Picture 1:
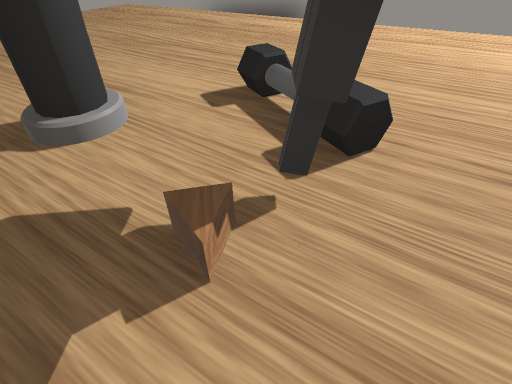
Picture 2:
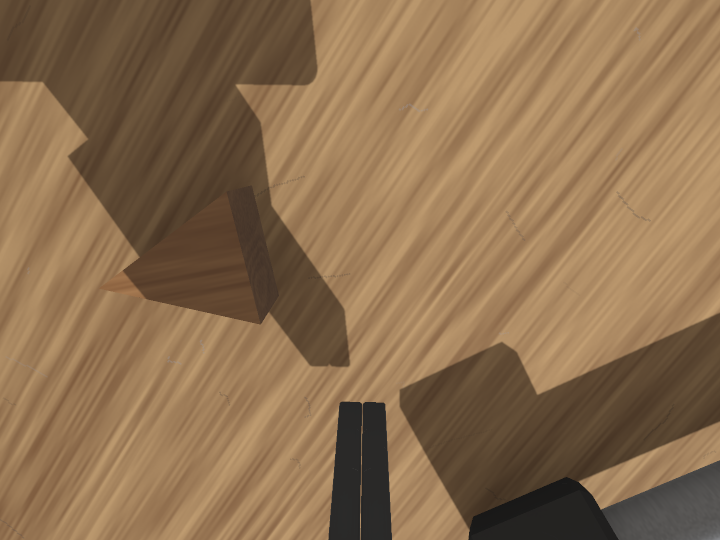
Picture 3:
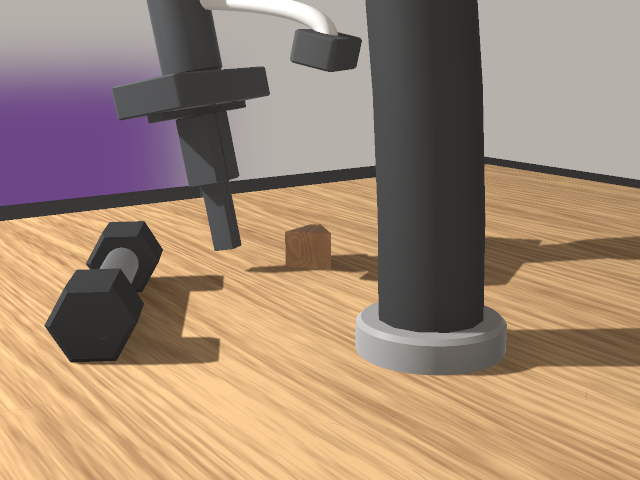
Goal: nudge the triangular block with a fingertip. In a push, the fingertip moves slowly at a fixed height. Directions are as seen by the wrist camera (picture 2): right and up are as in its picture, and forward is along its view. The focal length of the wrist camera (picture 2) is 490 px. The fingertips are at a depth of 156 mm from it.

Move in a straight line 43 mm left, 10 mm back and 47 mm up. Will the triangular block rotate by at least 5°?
Yes
